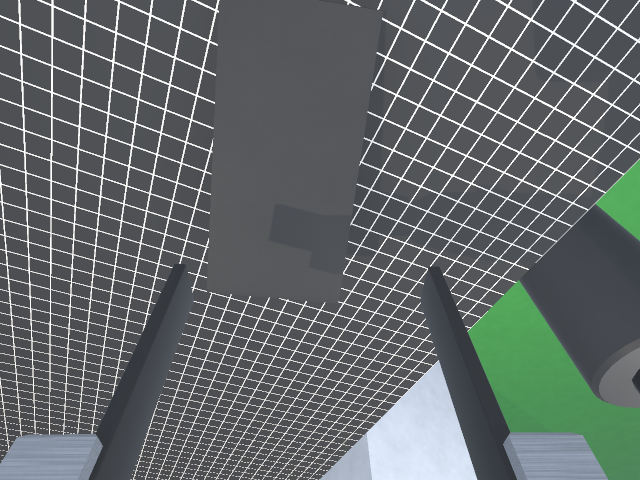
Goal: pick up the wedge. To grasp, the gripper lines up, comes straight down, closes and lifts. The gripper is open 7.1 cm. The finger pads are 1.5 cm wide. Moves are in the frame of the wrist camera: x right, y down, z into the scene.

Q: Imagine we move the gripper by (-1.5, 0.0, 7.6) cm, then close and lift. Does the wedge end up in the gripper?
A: No

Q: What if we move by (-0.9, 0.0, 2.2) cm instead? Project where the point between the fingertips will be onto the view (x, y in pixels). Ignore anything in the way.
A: (285, 274)

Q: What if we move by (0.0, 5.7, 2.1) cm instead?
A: (310, 432)

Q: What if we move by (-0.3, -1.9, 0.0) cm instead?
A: (298, 221)

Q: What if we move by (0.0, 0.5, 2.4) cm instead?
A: (310, 287)

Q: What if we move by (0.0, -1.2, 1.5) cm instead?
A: (309, 242)
